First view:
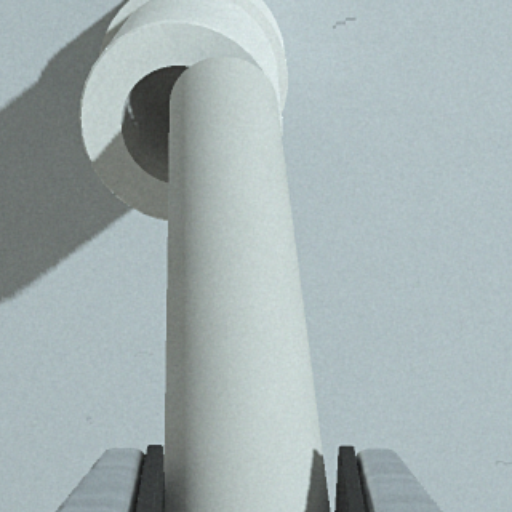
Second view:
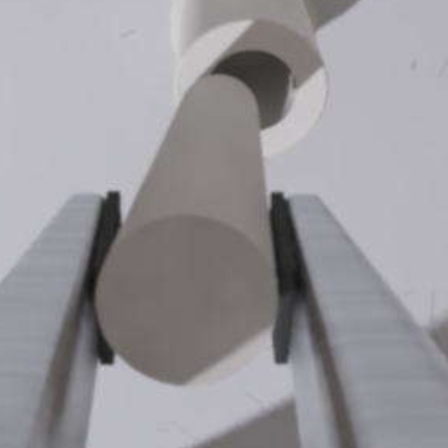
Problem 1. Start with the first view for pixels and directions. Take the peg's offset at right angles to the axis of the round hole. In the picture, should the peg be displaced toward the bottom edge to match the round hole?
Yes
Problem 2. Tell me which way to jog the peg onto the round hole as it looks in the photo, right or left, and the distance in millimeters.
Left, 7 millimeters
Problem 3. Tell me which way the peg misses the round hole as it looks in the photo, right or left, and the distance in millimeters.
Right, 7 millimeters
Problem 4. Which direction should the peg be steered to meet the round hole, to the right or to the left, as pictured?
It should be steered to the left.
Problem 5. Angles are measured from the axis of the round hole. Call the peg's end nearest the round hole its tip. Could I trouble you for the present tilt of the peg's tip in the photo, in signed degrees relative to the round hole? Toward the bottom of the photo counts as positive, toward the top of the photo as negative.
-17°
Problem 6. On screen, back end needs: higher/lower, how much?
Higher, 17°
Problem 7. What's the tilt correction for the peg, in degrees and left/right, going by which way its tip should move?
3° right
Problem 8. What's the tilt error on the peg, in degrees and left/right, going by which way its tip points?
3° left
